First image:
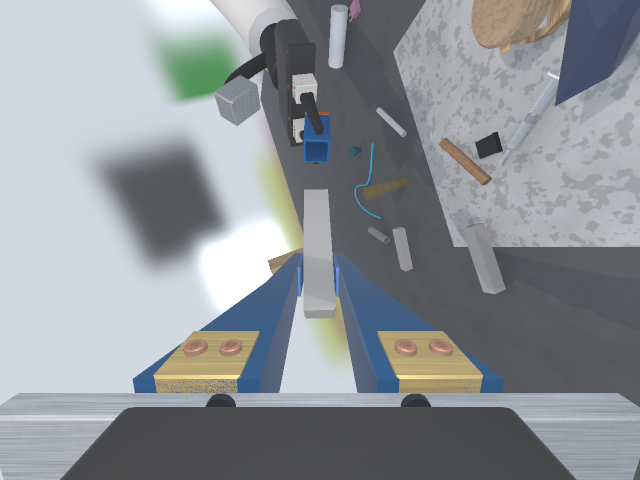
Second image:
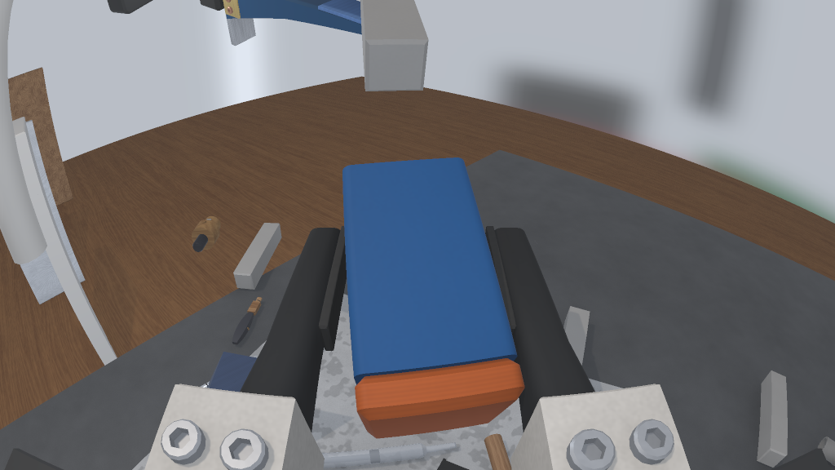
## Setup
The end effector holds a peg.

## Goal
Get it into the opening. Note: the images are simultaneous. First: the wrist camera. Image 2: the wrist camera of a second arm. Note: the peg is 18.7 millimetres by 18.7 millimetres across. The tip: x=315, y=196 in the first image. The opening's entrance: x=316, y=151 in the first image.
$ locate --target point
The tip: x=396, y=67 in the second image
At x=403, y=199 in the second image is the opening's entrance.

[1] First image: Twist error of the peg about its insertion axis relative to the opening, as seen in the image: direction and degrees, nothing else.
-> counterclockwise 2°
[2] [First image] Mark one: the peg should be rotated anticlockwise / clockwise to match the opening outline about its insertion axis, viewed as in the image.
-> clockwise
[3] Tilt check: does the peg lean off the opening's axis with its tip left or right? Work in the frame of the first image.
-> left
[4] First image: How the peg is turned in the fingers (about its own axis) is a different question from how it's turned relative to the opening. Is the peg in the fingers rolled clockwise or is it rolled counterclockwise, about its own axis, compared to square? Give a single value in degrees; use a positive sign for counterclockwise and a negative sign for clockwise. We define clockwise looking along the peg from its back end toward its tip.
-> 0
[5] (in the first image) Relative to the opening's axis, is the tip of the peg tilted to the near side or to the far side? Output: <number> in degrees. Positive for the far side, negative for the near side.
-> -1
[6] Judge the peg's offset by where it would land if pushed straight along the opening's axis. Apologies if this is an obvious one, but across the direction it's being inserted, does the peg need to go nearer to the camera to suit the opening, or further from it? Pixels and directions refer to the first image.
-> nearer
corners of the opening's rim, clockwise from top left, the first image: x=305, y=141, x=328, y=142, x=327, y=161, x=305, y=160
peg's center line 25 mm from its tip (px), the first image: x=316, y=221
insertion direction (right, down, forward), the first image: [0.00, -0.84, 0.55]
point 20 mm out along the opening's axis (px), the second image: x=393, y=138
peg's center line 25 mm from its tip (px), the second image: x=389, y=33
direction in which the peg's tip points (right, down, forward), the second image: [0.13, 0.80, -0.59]
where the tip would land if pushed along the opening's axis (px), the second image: x=420, y=197
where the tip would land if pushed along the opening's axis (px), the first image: x=316, y=155
